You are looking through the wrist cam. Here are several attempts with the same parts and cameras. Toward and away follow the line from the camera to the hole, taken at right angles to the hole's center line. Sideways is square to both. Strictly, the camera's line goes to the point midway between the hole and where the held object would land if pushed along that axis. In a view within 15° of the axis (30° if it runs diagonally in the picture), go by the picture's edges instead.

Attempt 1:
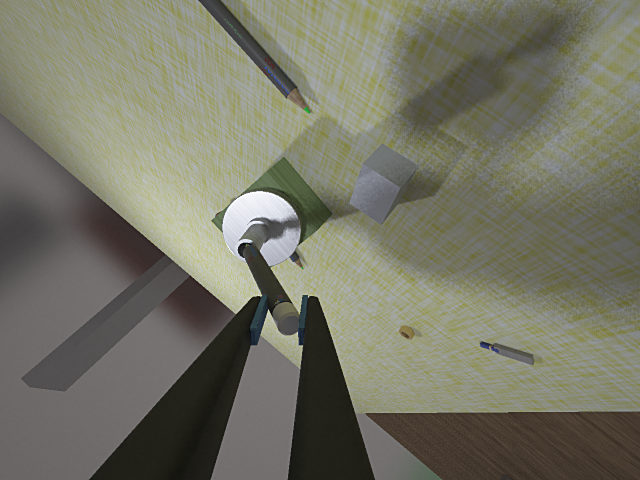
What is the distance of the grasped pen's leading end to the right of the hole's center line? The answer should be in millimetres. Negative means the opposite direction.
0.6

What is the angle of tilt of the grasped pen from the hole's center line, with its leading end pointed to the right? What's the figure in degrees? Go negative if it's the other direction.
-21
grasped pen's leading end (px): [246, 244]
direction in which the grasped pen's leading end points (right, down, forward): [-0.35, -0.25, 0.90]

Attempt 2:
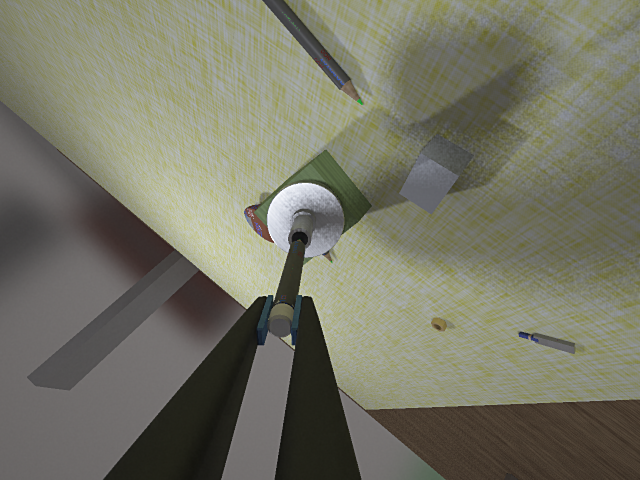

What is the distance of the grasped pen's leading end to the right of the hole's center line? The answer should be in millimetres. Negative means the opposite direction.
0.0

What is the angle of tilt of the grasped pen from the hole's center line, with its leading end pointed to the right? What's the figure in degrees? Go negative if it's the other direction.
0
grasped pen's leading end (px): [299, 239]
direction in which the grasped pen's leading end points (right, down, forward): [0.01, -0.29, 0.96]

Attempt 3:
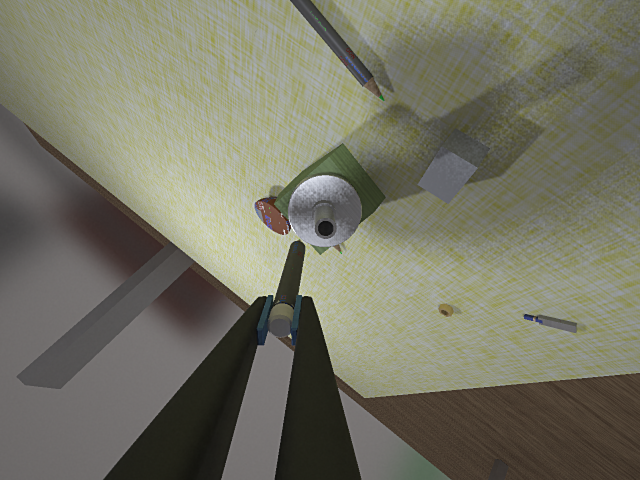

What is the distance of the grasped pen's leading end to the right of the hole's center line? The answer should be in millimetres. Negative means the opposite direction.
-17.1

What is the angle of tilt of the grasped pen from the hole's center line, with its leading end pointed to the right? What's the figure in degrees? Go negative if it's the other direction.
2
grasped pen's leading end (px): [299, 239]
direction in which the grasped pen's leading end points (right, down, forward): [0.01, -0.29, 0.96]

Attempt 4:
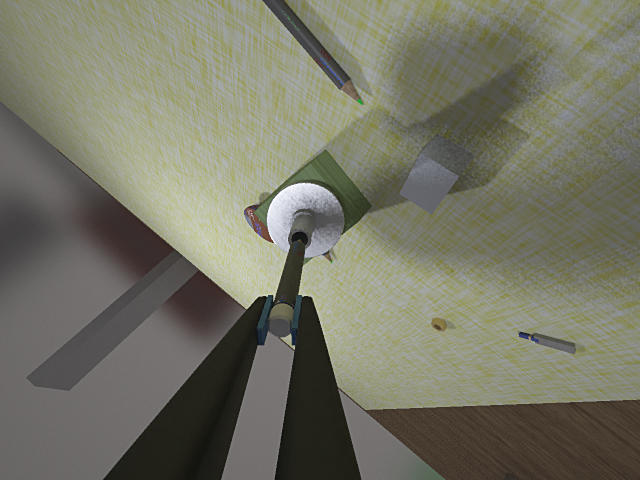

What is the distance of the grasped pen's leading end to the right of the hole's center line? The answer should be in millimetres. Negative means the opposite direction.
0.0

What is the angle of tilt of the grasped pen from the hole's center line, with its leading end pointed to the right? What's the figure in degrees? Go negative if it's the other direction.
0
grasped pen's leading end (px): [299, 239]
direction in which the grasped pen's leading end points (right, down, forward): [0.01, -0.29, 0.96]

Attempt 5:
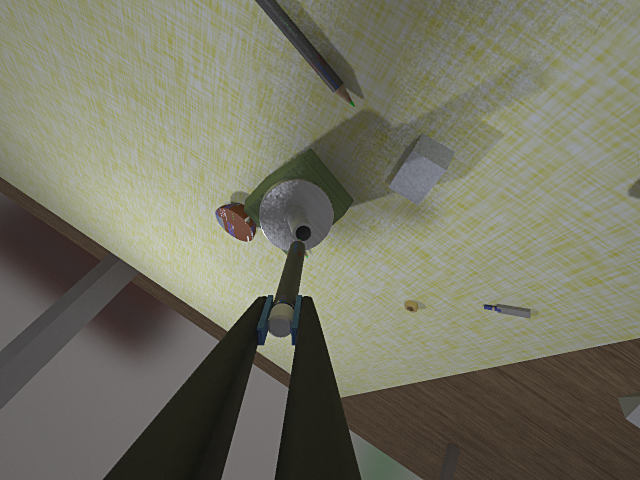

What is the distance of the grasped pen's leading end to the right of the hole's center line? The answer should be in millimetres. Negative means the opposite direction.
-3.9

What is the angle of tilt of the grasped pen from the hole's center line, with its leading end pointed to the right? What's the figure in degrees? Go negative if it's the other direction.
10
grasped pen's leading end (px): [299, 239]
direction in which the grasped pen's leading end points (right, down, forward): [0.01, -0.29, 0.96]

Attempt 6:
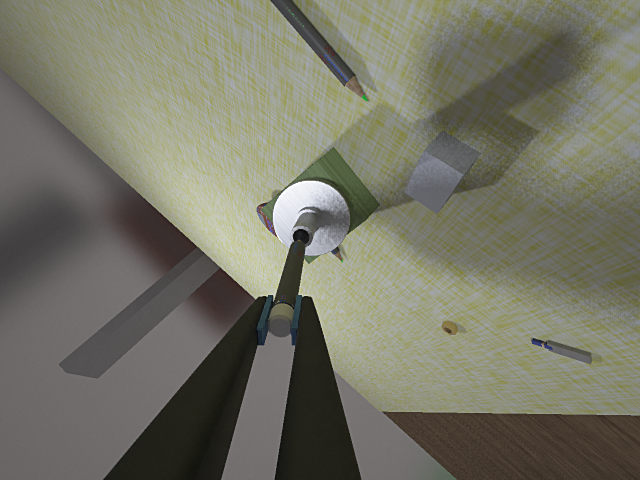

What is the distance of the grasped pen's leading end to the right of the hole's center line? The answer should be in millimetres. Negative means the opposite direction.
-0.2

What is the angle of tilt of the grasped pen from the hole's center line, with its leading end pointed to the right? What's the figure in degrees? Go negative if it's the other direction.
-3
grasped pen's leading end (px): [299, 239]
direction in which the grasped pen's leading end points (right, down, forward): [0.01, -0.29, 0.96]
